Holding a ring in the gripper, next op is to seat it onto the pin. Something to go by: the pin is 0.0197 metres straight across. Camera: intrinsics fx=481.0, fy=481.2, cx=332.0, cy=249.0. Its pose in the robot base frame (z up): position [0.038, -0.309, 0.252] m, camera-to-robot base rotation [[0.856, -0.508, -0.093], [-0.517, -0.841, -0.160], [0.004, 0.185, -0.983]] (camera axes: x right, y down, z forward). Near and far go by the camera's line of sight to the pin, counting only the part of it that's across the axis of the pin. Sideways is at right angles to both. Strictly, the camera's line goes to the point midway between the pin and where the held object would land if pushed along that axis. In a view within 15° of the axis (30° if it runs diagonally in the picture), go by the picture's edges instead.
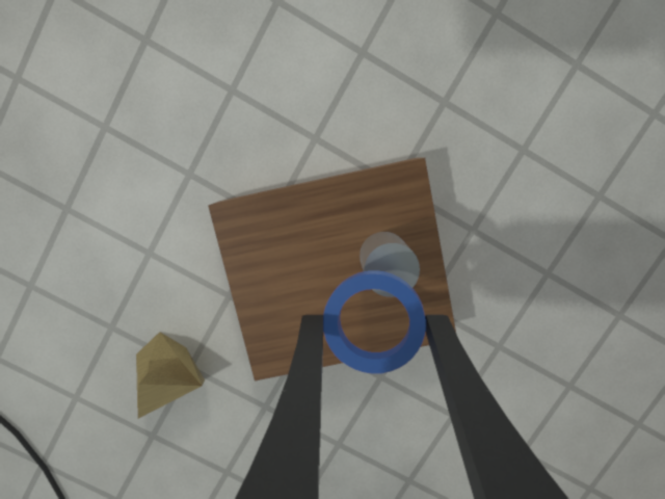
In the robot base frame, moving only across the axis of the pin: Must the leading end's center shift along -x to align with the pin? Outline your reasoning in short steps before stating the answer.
Move right ≈ 11.6 mm, along [0.99, -0.16, 0.00]
Move to the far side ≈ -10.5 mm, along [-0.16, -0.99, 0.00]
x: 11.6 × 0.99 + -10.5 × -0.16 = 13.2 mm
=> No
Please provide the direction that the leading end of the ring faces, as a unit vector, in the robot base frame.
[0.09, -0.13, -0.99]
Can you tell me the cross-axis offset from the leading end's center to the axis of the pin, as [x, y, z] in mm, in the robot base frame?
[13.2, 8.4, 0.0]
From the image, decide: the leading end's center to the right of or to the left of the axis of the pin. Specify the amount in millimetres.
11.6 mm left
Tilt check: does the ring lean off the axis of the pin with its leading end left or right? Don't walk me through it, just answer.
Right
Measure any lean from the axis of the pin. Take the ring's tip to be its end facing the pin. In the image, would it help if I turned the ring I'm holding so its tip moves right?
No
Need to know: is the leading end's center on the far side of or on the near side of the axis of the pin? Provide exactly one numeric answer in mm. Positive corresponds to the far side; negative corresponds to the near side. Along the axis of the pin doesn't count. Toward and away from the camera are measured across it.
10.5
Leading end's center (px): (374, 319)
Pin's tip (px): (391, 270)
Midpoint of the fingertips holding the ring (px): (374, 320)
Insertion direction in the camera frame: [0.00, -0.19, 0.98]
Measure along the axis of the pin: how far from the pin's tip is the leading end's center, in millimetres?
Unclear when looking along the axis: probably 1 to 19 mm. A look from the side would help.
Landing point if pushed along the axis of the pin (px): (371, 308)
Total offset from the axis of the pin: 15.7 mm
